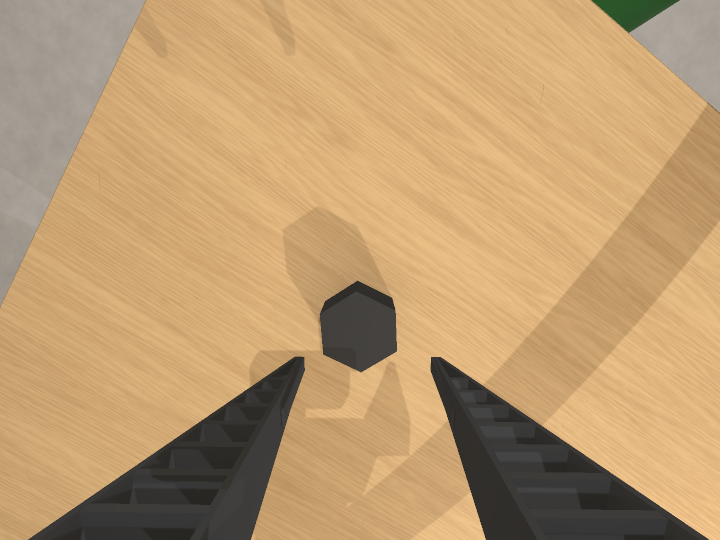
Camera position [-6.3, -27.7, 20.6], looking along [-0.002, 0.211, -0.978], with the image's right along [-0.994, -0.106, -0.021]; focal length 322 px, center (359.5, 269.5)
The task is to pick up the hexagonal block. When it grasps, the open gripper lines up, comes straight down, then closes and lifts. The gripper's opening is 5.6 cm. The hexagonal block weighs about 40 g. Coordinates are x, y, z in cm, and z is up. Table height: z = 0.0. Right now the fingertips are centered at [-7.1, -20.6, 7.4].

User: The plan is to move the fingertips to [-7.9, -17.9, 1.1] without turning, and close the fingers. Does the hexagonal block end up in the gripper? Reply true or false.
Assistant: false

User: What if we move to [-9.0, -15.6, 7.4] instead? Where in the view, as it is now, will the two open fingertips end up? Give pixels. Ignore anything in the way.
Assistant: [336, 462] and [454, 463]

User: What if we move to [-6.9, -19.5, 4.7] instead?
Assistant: [310, 357] and [414, 357]

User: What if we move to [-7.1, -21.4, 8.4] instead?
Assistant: [302, 358] and [438, 359]

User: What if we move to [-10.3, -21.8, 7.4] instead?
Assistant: [379, 347] and [508, 347]
